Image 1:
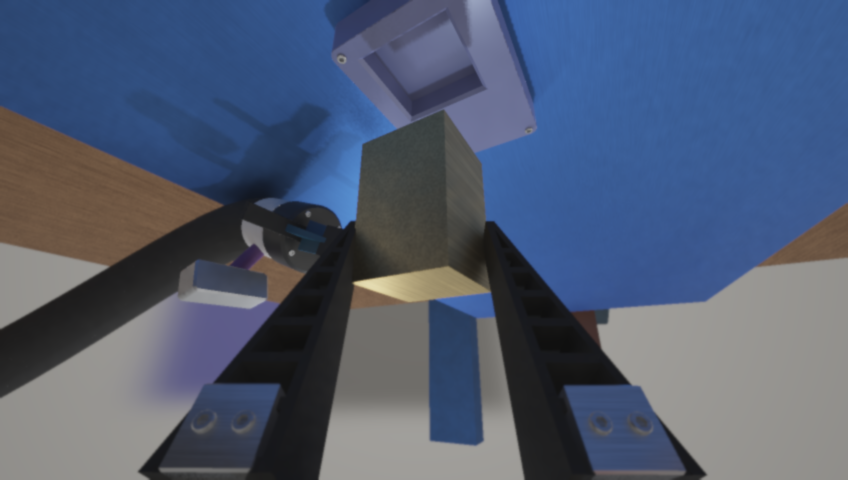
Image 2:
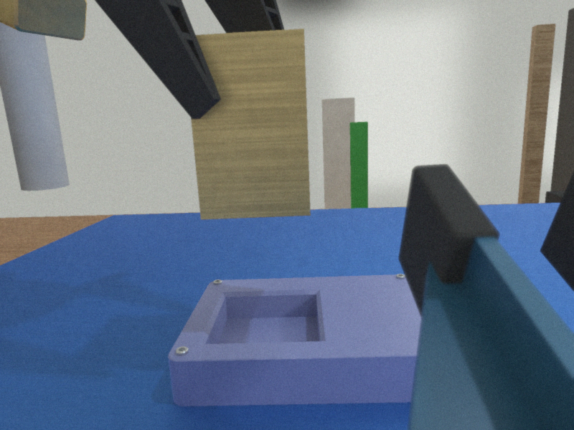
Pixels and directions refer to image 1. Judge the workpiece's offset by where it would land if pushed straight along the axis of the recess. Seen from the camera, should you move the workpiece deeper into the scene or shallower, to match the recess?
Shallower
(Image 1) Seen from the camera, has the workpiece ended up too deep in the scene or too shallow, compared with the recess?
Too deep
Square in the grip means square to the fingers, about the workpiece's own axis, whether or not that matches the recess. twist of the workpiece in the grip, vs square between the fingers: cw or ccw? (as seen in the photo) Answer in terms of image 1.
ccw
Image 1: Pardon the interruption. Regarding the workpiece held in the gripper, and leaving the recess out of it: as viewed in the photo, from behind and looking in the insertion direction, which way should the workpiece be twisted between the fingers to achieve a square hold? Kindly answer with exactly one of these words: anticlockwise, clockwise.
clockwise
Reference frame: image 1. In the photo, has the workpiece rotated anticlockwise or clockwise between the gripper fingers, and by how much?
It has rotated 30° anticlockwise between the fingers.
